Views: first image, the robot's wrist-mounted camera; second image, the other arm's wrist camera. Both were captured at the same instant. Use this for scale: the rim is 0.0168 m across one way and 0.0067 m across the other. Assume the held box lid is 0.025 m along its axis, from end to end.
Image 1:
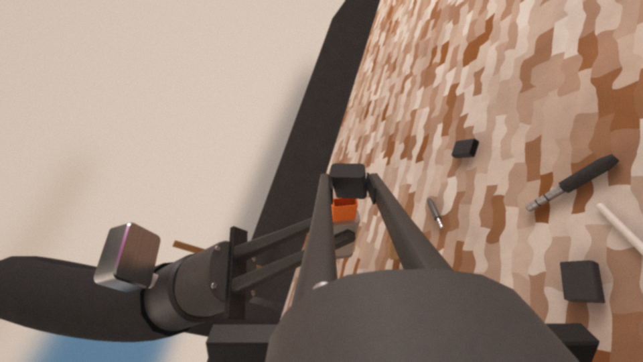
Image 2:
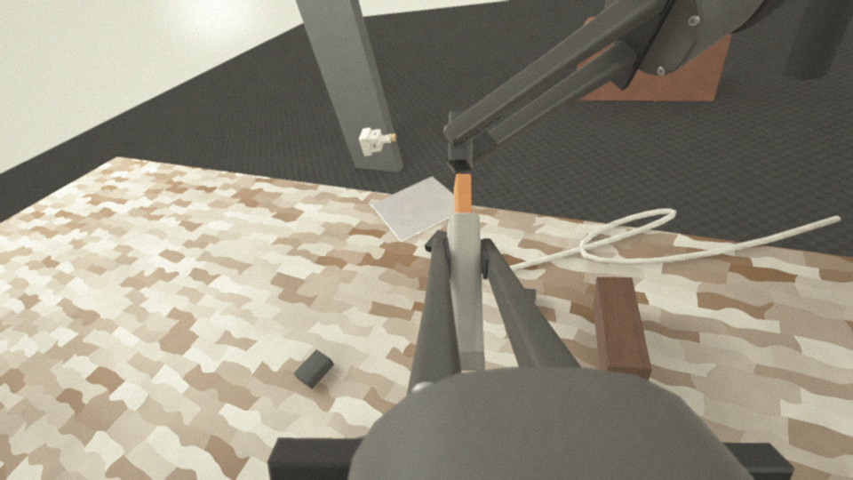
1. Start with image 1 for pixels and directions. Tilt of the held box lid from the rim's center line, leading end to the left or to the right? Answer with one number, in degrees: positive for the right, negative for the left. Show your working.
Leading end at [351, 192]
20 mm back along its center line: [348, 174]
If it were straight, that would be at [354, 173]
The difference has a component of 6.1 px to the left
At about 1.72 px/mm, that's 6.1 / 1.72 = 3.5 mm
Its back end leans asin(3.5 / 20) = 10° that way, so its leading end points to the right
Answer: 10

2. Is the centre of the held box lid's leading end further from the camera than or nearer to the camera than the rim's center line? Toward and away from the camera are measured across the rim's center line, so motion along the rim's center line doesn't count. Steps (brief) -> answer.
Image 1: leading end at [351, 192], rim at [345, 201]
Image 2: leading end at [460, 165], rim at [462, 182]
Let g be the gap along the axis, d the offset away from image 1's camera, and s the offset to the right in image 1
s ≈ 3.4 mm
In image 1 it looks 6.6 mm out along the axis: 0.52 g + 0.86 d - 0.01 s = 6.6
In image 2 it looks 8.2 mm out along the axis: 0.89 g - 0.08 d - 0.44 s = 8.2
Solving: g = 11.0 mm, d = 1.1 mm
Answer: further

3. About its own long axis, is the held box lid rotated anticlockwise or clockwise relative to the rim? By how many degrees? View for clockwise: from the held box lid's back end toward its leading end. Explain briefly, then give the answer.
Across its leading end, its midline runs from [336, 191] to [367, 192]
Matched to the rim, that would run from [336, 195] to [366, 189]
So it's rolled about 15° clockwise
Answer: 15 degrees clockwise

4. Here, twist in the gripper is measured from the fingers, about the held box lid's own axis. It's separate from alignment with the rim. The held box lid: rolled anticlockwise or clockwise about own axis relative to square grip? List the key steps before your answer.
Across its leading end, its midline runs from [336, 191] to [367, 192]
Square in the fingers, that would run from [336, 193] to [367, 190]
So it's rolled about 9° clockwise
Answer: clockwise

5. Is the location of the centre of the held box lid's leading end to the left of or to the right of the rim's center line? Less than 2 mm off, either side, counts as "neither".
right

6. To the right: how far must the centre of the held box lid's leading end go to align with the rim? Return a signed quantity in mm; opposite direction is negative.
-3.4
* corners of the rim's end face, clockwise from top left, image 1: [331, 198], [356, 196], [358, 204], [333, 207]
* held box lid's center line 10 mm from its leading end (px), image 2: [460, 146]
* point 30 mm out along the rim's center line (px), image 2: [461, 129]
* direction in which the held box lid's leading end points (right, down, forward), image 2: [-0.02, 0.99, -0.14]
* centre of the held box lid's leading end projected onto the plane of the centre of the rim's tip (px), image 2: [461, 185]
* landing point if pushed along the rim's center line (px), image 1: [350, 201]
